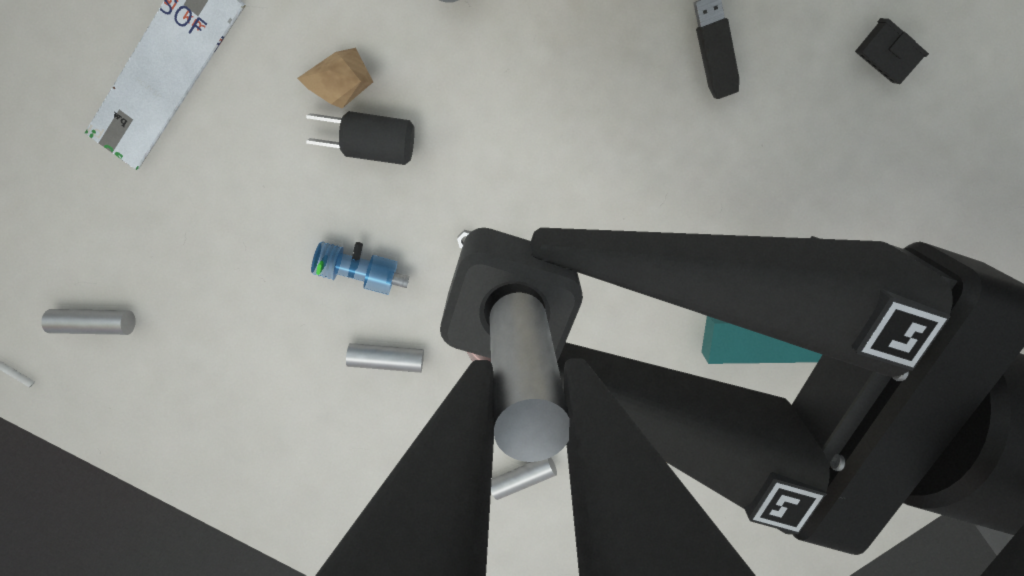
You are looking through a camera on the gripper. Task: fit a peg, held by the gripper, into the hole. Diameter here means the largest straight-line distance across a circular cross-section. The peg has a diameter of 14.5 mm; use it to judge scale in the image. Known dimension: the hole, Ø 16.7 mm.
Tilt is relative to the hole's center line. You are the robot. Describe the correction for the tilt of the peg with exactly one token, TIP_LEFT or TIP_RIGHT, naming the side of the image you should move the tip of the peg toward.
TIP_RIGHT
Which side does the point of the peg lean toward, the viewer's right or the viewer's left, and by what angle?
The viewer's left, 3°
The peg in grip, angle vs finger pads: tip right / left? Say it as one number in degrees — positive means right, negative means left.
-4
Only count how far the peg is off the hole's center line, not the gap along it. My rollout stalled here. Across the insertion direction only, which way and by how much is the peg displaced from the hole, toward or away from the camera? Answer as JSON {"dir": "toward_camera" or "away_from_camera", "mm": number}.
{"dir": "toward_camera", "mm": 3.1}
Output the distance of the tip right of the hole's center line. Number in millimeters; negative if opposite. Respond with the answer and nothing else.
0.8
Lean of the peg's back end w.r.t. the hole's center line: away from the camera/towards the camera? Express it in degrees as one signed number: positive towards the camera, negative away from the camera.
0
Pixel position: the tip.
(517, 318)
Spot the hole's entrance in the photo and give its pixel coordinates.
(514, 313)
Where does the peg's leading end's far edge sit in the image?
(518, 342)
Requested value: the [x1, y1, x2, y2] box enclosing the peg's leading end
[489, 292, 546, 342]
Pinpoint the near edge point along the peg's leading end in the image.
(517, 292)
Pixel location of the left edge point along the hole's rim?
(483, 313)
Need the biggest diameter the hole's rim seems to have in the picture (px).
62 px
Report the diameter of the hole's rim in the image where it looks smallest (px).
55 px
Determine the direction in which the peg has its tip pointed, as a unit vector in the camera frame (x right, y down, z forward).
[-0.05, -0.41, 0.91]
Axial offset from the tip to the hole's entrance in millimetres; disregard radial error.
8.6 mm
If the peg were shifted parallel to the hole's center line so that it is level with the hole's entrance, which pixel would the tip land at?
(517, 303)
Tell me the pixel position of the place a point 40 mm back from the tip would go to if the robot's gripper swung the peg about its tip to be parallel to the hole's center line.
(519, 413)
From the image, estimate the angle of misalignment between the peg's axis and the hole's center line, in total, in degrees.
3°
